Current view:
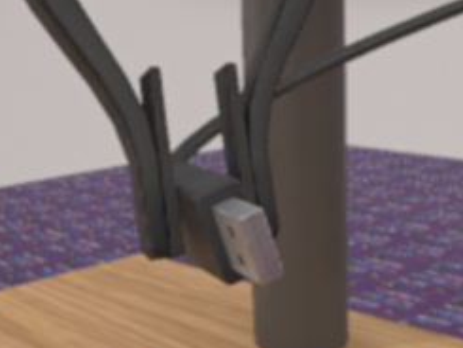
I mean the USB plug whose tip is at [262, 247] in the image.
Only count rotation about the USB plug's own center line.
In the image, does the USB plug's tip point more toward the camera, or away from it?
toward
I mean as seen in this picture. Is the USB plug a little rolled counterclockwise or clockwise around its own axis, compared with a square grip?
counterclockwise
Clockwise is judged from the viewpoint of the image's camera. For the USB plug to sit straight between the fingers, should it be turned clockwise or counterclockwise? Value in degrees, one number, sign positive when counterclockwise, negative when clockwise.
-17
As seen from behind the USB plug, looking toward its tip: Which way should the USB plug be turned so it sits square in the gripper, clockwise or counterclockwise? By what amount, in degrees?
counterclockwise, 17 degrees
